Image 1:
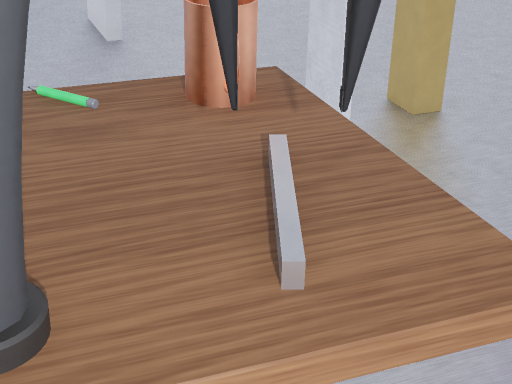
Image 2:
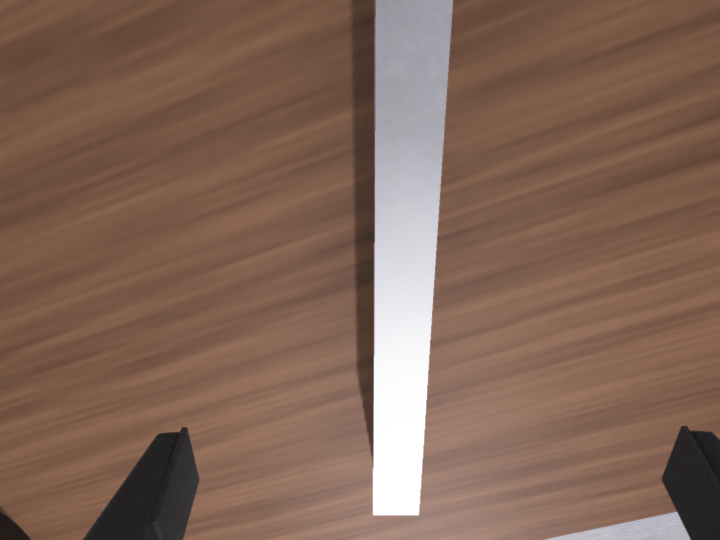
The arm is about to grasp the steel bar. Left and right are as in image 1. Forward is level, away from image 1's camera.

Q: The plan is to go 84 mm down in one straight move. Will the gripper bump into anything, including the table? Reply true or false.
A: false
